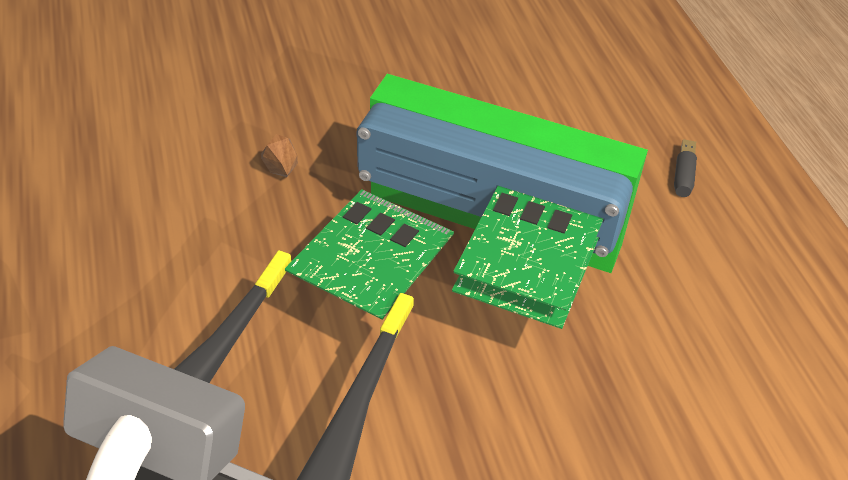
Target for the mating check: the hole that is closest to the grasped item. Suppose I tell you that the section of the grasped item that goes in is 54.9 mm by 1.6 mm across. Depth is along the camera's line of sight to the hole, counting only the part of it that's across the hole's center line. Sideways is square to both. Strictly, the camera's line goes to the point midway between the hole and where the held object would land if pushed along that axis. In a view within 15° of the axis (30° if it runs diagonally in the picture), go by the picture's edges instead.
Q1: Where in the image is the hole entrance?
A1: x=424, y=184
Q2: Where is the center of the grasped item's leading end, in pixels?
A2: x=407, y=210
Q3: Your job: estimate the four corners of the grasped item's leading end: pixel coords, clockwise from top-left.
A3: x=363, y=189, x=453, y=230, x=452, y=233, x=363, y=191
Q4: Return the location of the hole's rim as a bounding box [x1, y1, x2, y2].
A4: [375, 166, 475, 202]
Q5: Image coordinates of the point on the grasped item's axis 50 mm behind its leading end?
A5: x=352, y=272
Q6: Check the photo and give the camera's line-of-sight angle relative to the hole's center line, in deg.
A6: 49°
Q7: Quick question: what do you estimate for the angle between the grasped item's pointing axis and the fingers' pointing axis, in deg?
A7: 9°
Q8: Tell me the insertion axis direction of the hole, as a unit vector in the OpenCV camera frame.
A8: [0.38, -0.68, 0.62]
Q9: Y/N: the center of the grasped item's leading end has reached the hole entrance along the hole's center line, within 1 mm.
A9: No
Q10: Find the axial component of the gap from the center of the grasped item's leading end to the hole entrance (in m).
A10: 0.0230 m
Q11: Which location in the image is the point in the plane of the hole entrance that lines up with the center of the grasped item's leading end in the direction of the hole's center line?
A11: x=424, y=181
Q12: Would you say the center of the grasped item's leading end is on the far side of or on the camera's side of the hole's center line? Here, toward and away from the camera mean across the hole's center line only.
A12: Camera's side
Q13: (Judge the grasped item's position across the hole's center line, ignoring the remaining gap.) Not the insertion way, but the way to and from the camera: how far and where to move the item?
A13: 1.6 mm farther from the camera
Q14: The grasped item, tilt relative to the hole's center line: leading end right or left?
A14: Right
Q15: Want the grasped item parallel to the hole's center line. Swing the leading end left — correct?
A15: Yes
